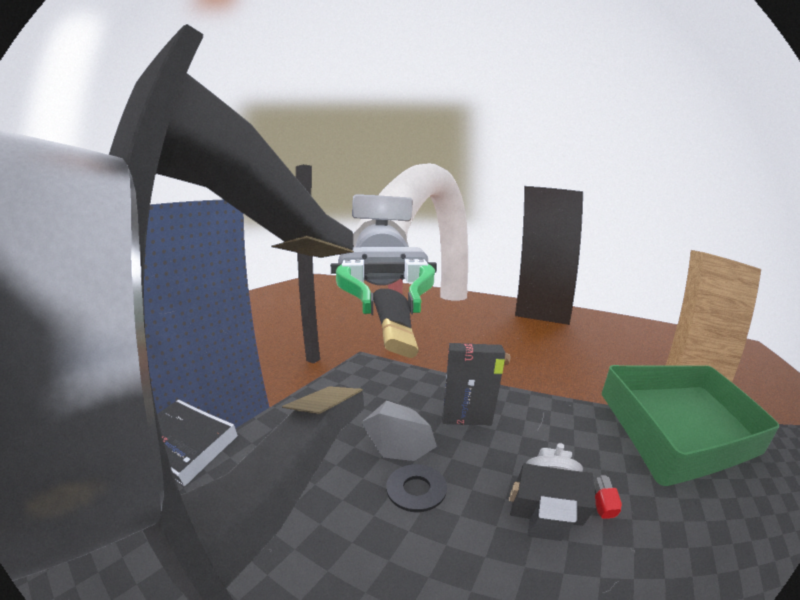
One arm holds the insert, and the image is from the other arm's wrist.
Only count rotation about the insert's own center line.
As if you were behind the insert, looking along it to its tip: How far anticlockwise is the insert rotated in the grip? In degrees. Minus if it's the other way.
+24

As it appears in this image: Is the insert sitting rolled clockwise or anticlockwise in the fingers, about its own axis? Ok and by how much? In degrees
Clockwise, 24°
